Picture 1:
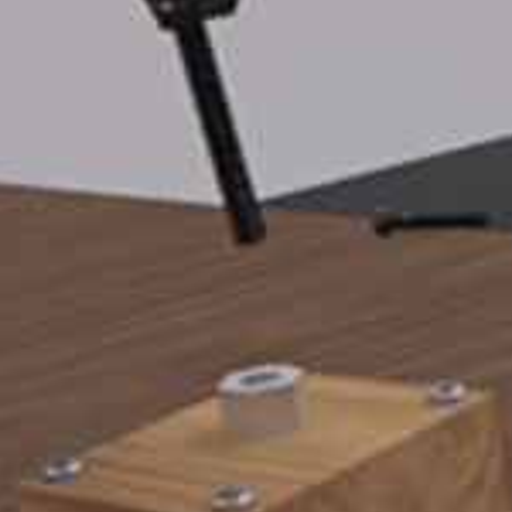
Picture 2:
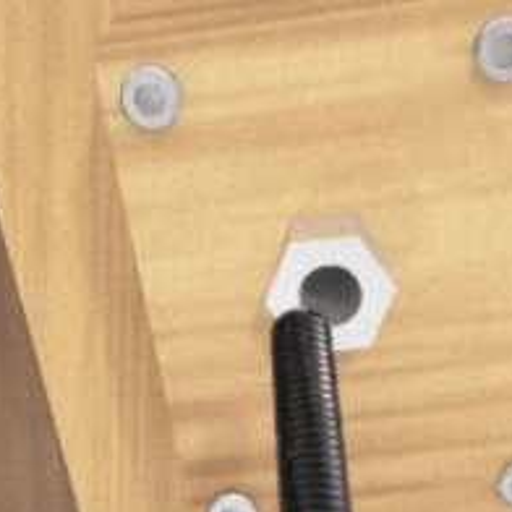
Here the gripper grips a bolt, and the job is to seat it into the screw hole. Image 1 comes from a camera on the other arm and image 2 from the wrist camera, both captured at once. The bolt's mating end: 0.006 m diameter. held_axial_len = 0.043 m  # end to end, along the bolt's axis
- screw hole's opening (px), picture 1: (260, 378)
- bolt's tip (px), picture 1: (251, 240)
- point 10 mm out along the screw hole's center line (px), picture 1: (251, 320)
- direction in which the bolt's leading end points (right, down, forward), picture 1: [0.24, 0.90, 0.37]
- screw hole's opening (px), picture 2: (330, 296)
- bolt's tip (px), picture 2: (300, 332)
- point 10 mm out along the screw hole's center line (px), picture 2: (330, 329)
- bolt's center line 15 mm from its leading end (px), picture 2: (308, 431)
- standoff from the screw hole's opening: 22.1 mm
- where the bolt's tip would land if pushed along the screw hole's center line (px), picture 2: (304, 256)
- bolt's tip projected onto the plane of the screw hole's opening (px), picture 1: (270, 369)

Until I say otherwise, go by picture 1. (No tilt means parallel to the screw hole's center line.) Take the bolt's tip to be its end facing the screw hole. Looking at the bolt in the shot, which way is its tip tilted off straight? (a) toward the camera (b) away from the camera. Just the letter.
b

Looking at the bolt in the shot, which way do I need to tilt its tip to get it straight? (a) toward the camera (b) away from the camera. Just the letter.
a

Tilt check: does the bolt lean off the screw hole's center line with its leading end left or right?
right

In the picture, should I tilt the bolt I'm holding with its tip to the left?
Yes

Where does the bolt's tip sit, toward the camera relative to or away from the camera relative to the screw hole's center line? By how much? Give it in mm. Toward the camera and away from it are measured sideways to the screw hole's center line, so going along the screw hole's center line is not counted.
5.0 mm away

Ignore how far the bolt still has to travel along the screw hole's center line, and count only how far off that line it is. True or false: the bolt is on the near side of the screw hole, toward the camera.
False
